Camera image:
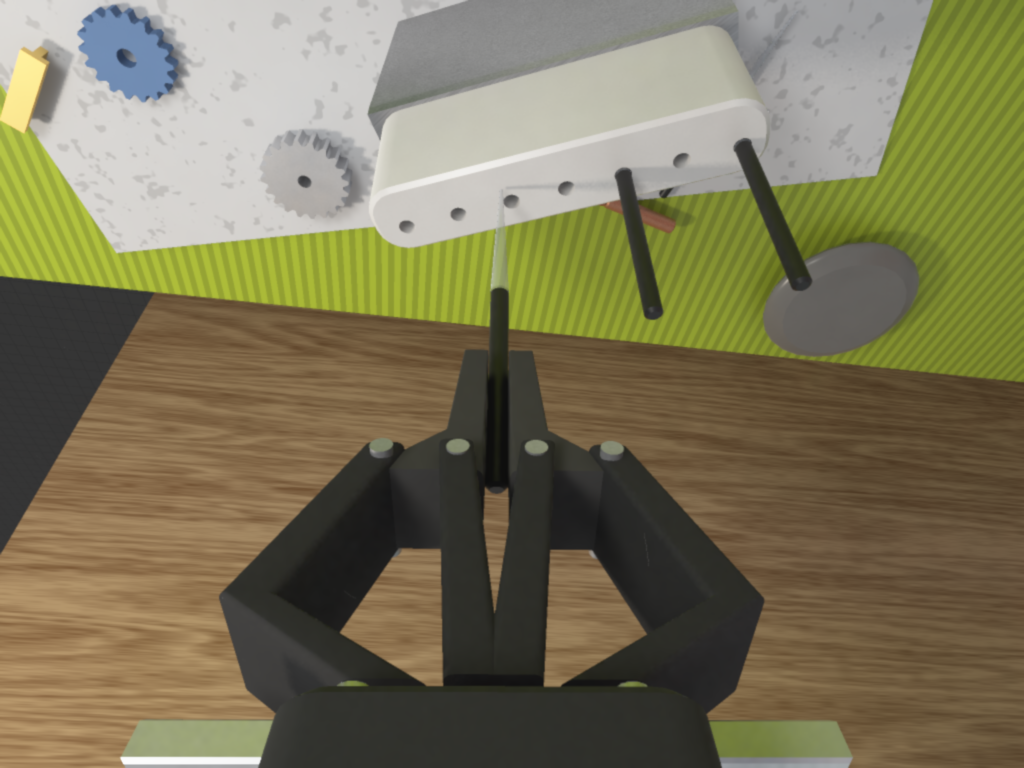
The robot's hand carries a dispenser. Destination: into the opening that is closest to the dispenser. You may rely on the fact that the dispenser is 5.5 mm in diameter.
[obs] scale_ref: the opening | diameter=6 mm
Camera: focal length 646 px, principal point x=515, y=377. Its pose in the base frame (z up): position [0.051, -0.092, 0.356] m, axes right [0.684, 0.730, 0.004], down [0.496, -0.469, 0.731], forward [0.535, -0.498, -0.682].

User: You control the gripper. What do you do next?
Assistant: Shift the dispenser 3.5 mm right and 5.9 mm to the far side. Then slide it straight in.
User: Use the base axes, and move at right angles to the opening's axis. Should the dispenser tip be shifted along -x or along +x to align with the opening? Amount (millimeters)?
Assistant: 6.7 mm +x
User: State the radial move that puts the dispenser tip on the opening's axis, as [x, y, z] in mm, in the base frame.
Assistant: [6.7, -1.3, -0.6]
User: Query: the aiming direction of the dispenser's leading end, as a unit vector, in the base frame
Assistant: [-0.07, 0.06, -1.00]
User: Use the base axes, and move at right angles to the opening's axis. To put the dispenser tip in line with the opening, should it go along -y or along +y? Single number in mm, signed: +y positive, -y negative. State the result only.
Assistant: -1.3
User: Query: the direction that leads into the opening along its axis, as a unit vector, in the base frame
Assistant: [-0.08, 0.04, -1.00]
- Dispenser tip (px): x=501, y=190
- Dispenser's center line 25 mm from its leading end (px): x=500, y=237
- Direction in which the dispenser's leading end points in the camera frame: [0.00, -0.79, 0.61]
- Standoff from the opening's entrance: 1.2 mm
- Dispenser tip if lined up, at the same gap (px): x=511, y=203
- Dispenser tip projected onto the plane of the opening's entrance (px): x=501, y=187
